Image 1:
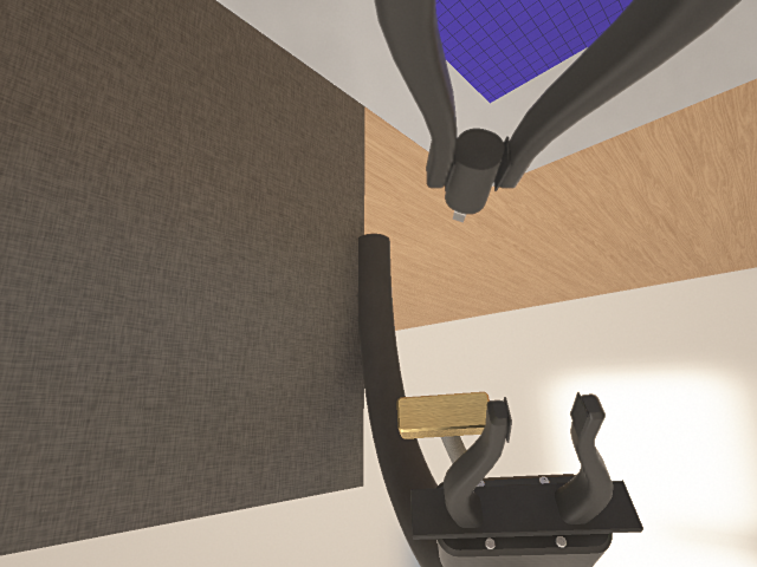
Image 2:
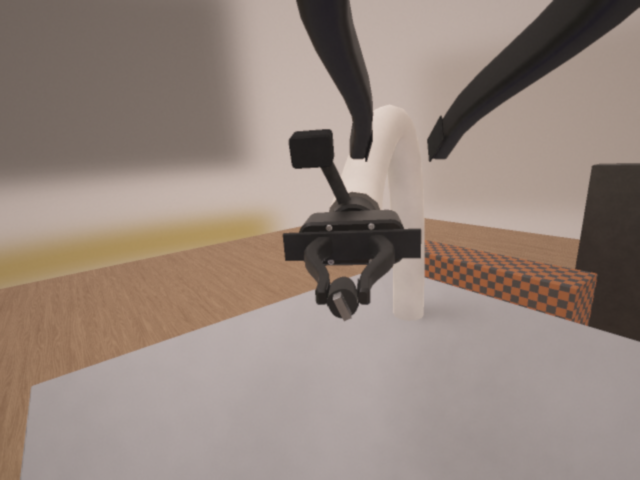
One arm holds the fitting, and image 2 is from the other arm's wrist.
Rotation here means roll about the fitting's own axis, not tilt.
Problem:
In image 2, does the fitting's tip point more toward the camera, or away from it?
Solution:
Toward
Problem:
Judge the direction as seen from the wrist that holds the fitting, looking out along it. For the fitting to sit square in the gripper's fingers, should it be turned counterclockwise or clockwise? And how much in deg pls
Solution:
Counterclockwise, 23°
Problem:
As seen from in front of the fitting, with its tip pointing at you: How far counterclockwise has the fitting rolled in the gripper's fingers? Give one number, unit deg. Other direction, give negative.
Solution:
23
